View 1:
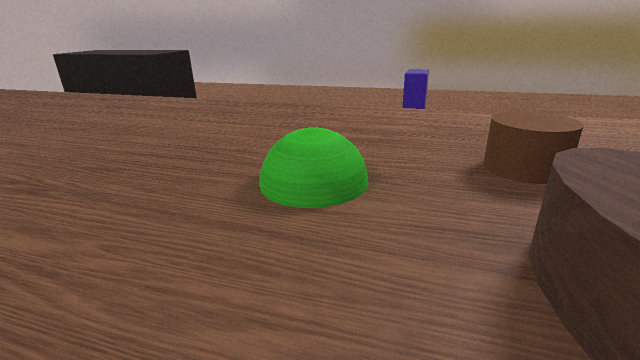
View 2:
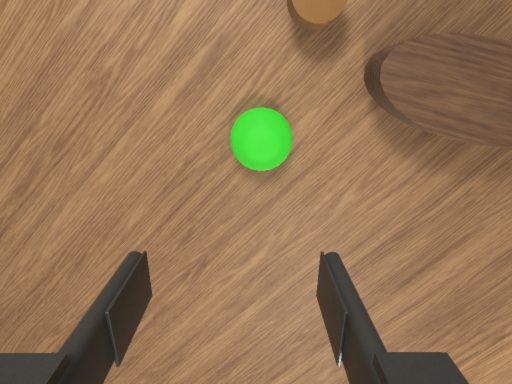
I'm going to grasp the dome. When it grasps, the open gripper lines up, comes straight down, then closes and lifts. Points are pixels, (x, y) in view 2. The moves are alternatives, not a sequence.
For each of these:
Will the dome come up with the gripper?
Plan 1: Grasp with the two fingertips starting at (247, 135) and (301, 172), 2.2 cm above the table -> No
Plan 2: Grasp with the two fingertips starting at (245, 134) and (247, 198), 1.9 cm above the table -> No
